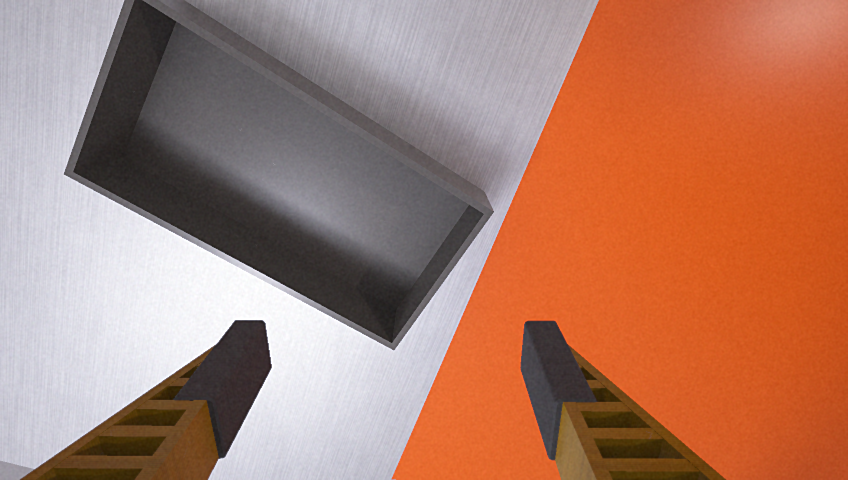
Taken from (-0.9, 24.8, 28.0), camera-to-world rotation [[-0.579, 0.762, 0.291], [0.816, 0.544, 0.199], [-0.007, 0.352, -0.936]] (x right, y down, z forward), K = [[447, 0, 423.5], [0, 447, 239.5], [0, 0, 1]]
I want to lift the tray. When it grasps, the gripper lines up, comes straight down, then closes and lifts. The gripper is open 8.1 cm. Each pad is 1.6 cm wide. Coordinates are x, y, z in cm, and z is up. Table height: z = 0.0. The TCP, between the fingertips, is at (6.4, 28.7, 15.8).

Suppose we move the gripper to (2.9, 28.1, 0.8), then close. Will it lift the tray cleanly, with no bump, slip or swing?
Yes

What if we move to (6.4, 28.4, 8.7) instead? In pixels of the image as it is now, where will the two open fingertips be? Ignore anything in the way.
(313, 255) and (486, 255)

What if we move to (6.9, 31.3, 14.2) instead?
(338, 365) and (558, 366)

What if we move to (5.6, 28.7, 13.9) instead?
(297, 299) and (525, 299)

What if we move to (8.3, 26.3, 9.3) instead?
(249, 266) and (426, 267)
